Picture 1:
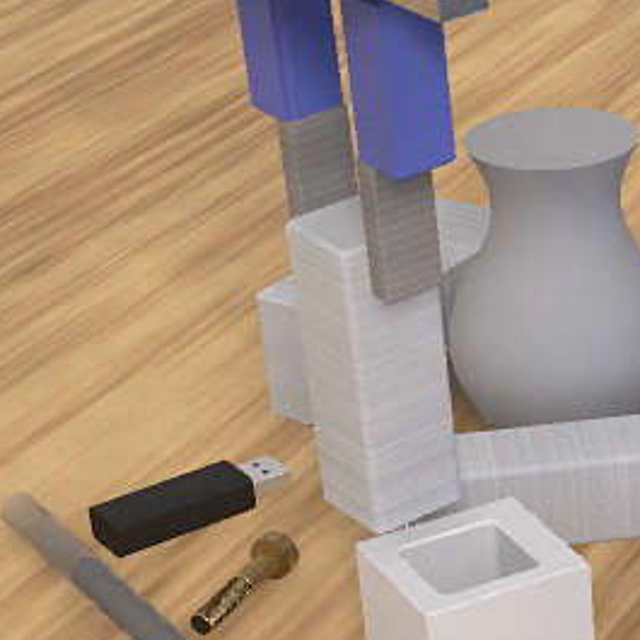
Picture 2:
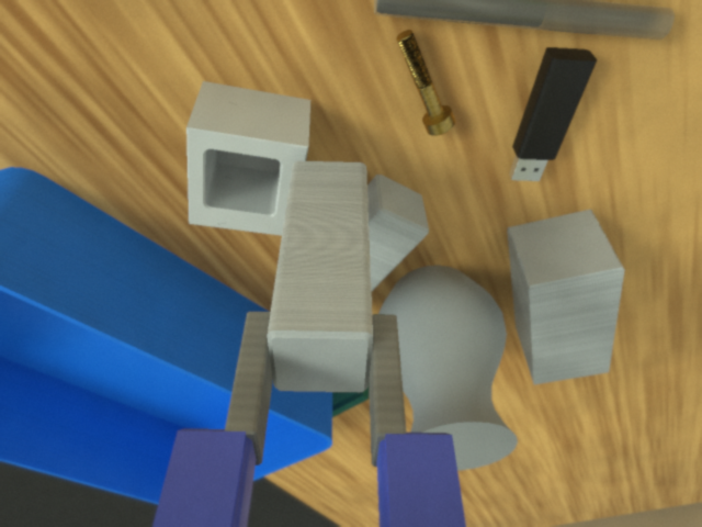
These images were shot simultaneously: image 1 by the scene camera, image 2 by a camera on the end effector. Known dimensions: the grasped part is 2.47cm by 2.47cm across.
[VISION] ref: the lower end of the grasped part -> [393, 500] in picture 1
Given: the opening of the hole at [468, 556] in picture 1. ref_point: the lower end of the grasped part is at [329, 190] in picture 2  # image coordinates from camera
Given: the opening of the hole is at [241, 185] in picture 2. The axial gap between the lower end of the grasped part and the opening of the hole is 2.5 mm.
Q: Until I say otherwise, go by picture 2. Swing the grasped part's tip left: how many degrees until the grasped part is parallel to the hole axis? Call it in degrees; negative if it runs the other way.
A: +2
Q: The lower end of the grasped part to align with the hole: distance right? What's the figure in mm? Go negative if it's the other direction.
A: -30.3
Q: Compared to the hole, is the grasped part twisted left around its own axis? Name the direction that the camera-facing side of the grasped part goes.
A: yes
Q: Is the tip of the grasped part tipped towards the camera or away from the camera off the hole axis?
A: away
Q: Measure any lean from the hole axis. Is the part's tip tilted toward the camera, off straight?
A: No.
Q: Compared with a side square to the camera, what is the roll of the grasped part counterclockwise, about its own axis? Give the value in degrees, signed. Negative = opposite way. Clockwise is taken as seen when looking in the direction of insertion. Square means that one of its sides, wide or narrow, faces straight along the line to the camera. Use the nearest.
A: +2
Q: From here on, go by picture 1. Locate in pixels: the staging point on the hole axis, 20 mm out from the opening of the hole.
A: [461, 479]
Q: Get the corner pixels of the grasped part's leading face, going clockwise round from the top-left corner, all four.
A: [328, 499], [404, 466], [458, 500], [380, 536]
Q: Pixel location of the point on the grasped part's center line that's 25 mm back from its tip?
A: [381, 408]
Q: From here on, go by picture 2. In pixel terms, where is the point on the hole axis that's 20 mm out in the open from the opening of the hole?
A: [234, 223]
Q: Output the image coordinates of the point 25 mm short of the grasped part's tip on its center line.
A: [327, 237]
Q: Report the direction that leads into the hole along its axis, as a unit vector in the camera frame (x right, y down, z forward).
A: [-0.03, -0.72, 0.69]
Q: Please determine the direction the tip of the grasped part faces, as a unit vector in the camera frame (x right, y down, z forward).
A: [0.00, -0.69, 0.72]
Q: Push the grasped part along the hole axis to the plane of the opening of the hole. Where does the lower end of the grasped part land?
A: [329, 186]
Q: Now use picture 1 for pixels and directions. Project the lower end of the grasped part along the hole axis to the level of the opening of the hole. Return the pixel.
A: [394, 509]
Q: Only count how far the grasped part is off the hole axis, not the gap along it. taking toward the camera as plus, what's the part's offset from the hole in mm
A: -25.9 mm
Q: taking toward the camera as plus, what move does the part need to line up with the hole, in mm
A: +25.9 mm
